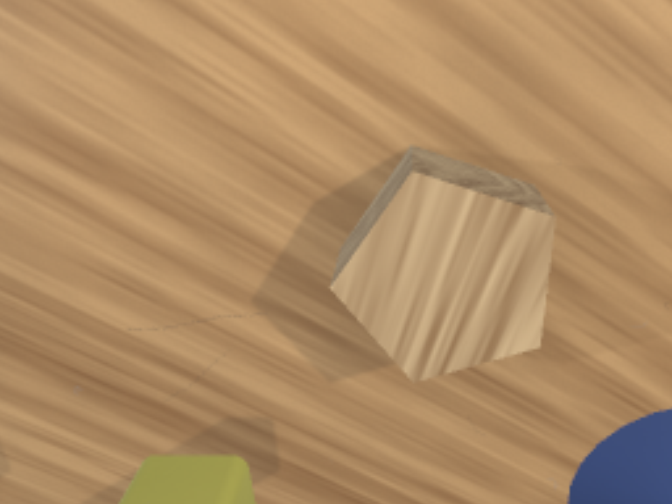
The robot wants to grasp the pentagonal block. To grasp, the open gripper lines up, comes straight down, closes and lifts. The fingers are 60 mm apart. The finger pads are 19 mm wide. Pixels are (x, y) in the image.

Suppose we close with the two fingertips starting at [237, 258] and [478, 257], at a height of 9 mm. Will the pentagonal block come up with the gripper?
No.
